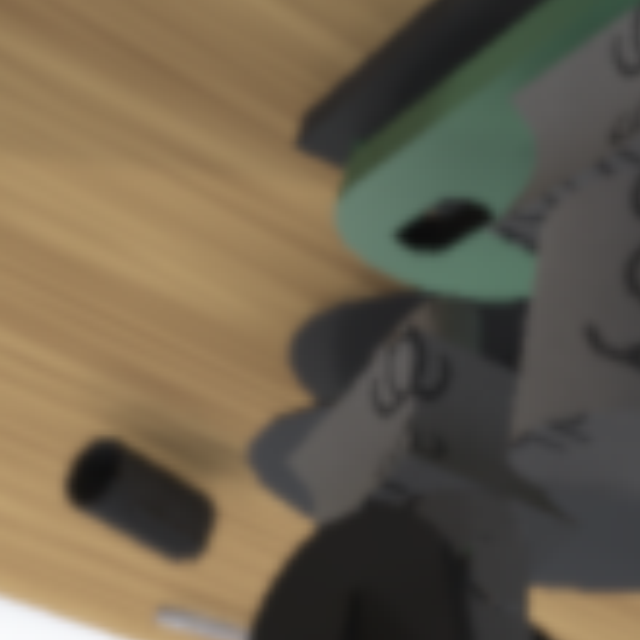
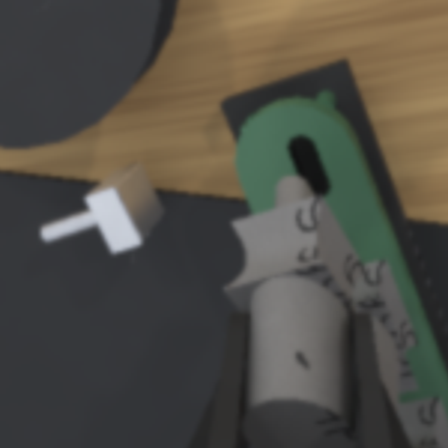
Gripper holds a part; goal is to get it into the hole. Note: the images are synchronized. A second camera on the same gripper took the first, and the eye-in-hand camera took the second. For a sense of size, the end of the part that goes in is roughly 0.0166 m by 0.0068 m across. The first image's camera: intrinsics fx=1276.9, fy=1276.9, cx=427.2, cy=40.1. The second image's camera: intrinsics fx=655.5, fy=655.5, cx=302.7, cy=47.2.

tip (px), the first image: (423, 338)
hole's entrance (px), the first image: (442, 226)
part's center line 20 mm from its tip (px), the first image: (423, 491)
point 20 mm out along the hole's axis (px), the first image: (410, 385)
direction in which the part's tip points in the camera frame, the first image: [0.00, -0.55, 0.83]
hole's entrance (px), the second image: (309, 167)
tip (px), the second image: (301, 200)
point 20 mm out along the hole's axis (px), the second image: (294, 206)
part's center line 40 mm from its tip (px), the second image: (300, 381)
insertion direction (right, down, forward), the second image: [0.17, -0.24, 0.96]
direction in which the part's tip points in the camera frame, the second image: [0.00, -0.55, 0.83]
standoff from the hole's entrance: 14.9 mm
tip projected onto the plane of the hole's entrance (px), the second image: (311, 171)
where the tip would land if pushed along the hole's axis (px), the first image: (447, 222)
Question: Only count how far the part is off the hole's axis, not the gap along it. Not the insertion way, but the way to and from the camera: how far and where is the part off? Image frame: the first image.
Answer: 1.3 mm too close to the camera
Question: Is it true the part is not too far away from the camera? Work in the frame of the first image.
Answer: Yes
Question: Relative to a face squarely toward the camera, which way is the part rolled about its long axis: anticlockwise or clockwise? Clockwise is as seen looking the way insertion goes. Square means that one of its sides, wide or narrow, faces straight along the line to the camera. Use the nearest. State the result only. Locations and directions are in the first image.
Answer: clockwise
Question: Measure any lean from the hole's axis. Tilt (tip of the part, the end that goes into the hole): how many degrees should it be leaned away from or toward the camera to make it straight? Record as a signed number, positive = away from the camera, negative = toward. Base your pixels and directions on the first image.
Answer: -20°
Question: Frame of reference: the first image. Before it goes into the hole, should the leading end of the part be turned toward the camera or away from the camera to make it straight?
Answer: toward
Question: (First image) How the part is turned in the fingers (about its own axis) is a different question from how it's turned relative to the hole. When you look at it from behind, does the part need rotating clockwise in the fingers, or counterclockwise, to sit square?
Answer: clockwise
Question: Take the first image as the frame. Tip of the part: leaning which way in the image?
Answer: Left
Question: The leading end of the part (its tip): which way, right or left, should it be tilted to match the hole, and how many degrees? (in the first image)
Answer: Right, 8°
